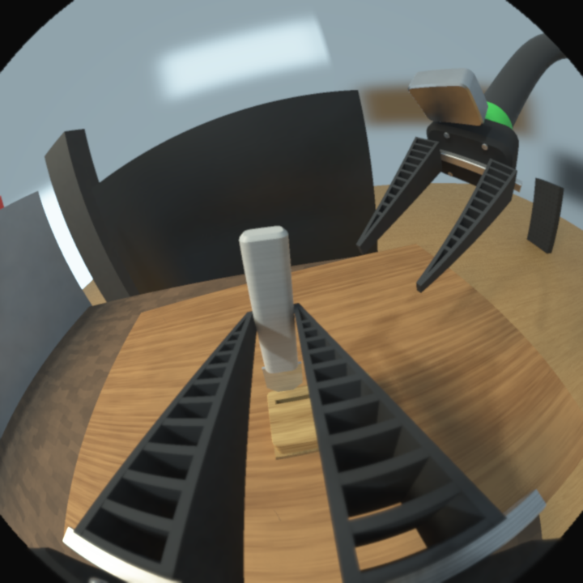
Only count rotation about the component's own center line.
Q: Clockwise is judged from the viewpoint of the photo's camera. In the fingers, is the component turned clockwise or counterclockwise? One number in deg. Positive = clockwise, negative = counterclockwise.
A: -3.0
